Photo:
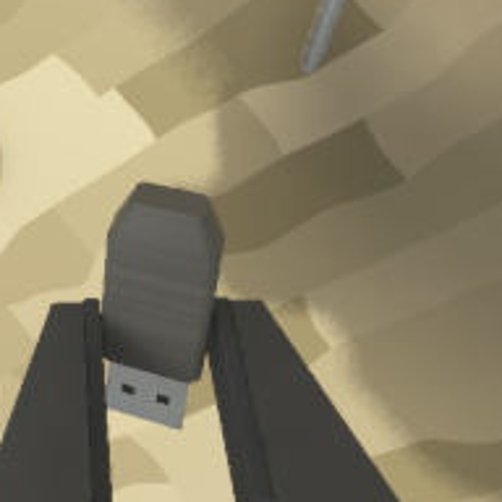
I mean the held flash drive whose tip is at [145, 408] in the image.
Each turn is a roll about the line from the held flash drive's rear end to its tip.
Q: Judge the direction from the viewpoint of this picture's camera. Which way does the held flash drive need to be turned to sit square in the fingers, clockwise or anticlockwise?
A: Anticlockwise
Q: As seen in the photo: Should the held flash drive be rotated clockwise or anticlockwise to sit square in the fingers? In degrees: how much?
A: Anticlockwise, 18.8°
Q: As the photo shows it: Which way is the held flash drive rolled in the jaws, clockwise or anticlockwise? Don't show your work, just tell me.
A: Clockwise
